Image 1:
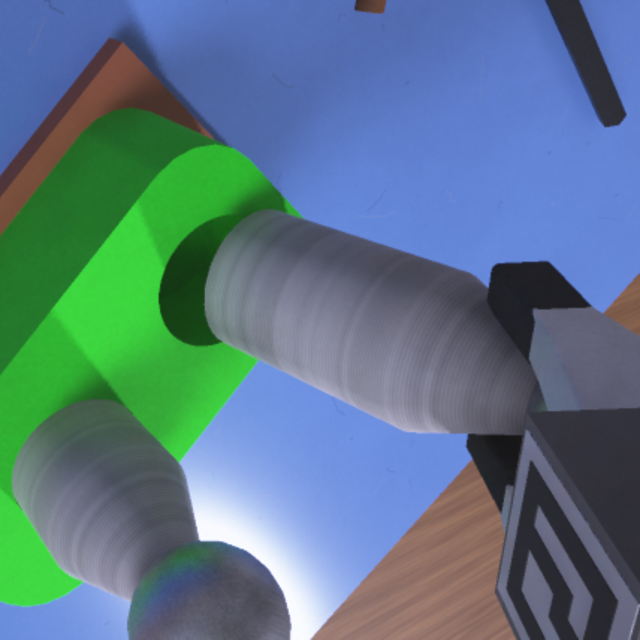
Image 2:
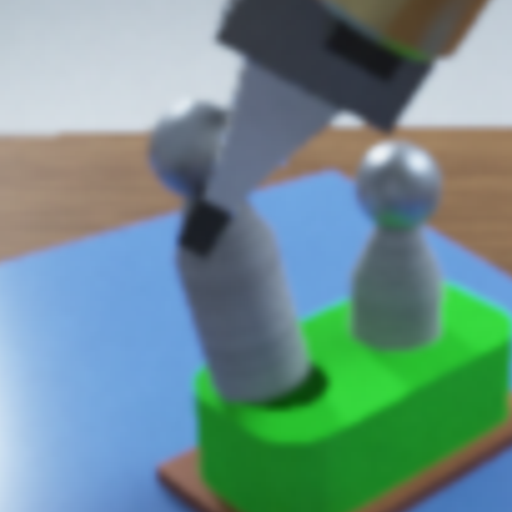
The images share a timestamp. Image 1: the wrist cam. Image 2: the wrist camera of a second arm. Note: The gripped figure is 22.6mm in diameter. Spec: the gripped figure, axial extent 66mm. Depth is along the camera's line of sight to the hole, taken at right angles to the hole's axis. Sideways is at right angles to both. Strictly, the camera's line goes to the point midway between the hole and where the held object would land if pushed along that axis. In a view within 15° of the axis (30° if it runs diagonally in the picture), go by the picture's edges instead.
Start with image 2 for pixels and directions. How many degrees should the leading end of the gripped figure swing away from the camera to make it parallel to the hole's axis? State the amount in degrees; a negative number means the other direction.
0

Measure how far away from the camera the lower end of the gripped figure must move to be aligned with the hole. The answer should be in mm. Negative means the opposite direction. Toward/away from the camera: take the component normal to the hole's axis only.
0

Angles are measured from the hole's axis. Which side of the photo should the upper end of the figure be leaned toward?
The right.
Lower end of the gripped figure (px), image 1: (252, 277)
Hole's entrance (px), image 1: (220, 282)
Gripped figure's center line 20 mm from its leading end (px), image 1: (356, 319)
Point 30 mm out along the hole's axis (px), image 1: (348, 367)
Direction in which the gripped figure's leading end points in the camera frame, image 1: [-0.67, -0.30, 0.68]
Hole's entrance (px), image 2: (280, 383)
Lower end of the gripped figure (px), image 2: (260, 374)
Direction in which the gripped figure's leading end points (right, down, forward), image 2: [0.17, 0.83, 0.53]
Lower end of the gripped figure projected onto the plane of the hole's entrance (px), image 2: (261, 384)
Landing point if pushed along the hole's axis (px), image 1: (242, 271)

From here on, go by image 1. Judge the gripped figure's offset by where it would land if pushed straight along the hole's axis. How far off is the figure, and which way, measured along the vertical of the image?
3 mm toward the top

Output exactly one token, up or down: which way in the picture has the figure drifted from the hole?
up
